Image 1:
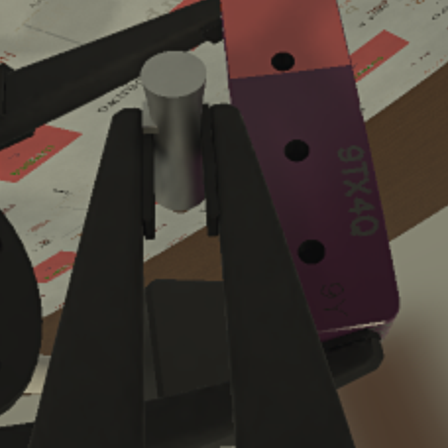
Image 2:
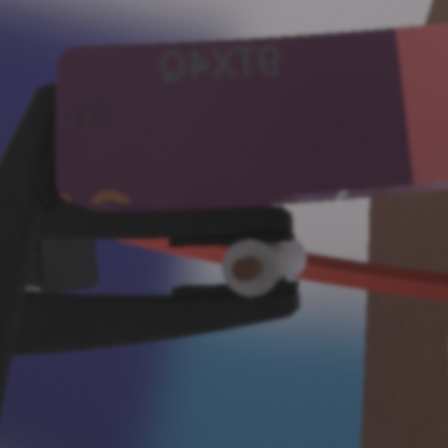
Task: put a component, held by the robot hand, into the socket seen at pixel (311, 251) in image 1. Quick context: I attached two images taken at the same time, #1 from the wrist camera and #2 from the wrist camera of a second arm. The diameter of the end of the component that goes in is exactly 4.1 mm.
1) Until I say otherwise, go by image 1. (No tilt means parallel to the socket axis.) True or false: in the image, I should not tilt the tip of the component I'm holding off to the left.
True
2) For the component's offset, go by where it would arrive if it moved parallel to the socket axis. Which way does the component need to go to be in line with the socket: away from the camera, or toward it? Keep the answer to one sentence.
It needs to go toward the camera.
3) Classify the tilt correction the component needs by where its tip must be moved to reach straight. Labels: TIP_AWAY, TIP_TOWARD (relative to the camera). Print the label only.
TIP_AWAY
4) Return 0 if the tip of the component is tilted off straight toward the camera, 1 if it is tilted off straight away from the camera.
0
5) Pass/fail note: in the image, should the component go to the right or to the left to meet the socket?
To the right
